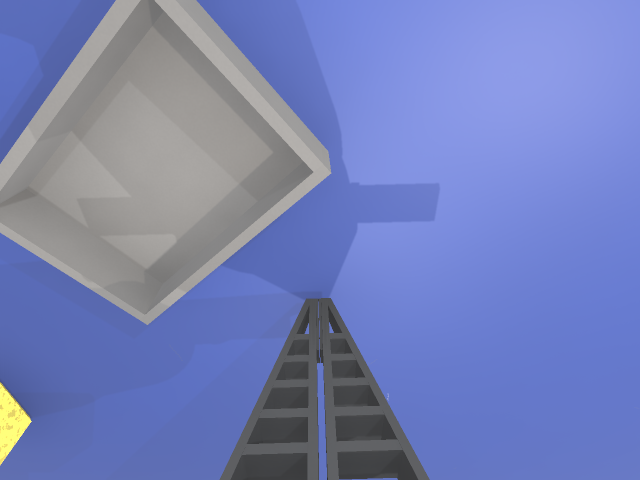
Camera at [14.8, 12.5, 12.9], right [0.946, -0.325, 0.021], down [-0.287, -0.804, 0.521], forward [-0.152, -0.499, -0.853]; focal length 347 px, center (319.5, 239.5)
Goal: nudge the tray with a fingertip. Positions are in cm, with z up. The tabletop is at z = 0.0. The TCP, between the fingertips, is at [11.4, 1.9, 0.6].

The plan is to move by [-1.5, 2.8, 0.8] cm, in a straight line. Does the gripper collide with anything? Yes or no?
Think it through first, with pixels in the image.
Path of the gripper's tip: [318, 304] to [262, 281]
Height above the table: 0.6 cm to 1.4 cm
Nothing is in the way.
Answer: No
